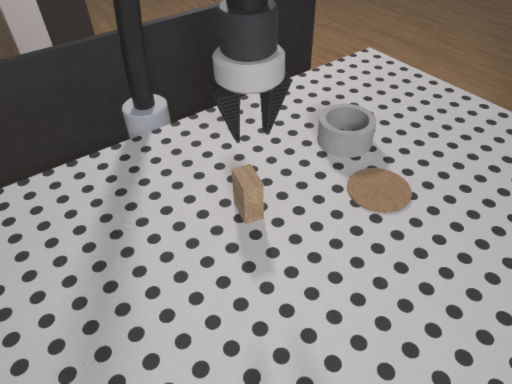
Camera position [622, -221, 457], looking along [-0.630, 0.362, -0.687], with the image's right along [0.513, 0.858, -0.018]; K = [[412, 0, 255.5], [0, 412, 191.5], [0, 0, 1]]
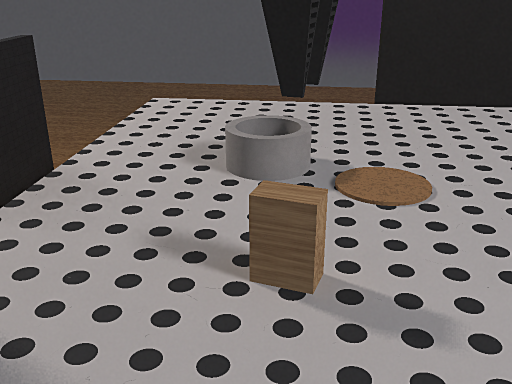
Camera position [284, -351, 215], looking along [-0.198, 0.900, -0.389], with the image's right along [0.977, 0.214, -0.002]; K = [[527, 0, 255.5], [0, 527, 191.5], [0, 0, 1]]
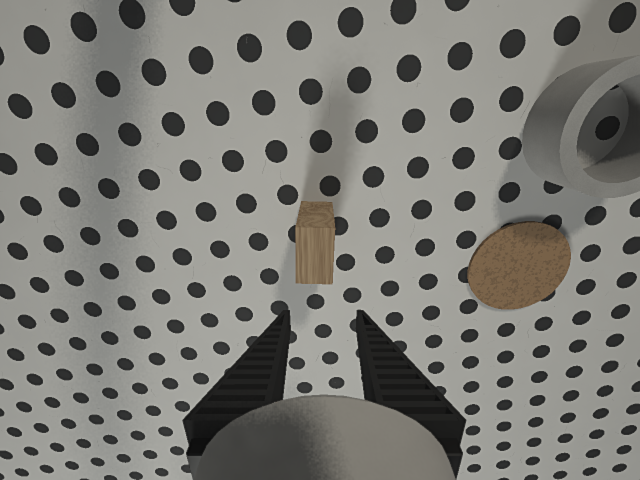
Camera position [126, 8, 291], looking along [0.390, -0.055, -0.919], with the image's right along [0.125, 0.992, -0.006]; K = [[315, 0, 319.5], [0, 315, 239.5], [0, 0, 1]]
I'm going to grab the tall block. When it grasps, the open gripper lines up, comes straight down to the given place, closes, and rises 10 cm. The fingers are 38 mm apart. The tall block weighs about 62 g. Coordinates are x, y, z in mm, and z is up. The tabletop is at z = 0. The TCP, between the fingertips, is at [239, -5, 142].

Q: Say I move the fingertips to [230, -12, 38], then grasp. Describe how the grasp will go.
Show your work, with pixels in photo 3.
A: Open fingertips: [292, 238] and [336, 238]
Their height above the table: 38 mm
Way in: clear.
The fingers overlap it by 32 mm from their tips.
Width at the pads: 29 mm
Once gripped, the pads press on it head-on.
Weight: about 62 g
Center of mass: [315, 239], 3 mm horizontally from the middle of where it's gripped
The pads can hold that.
Answer: It's held firmly, and lifts cleanly.

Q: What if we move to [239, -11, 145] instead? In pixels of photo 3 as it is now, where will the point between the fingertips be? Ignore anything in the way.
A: [313, 324]

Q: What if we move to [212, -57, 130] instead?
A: [230, 278]

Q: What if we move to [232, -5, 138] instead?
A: [322, 305]

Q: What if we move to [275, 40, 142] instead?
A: [403, 360]

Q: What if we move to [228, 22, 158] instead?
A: [372, 317]

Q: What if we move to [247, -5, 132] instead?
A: [324, 320]

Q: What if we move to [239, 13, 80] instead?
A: [346, 265]

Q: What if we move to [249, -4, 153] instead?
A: [326, 347]
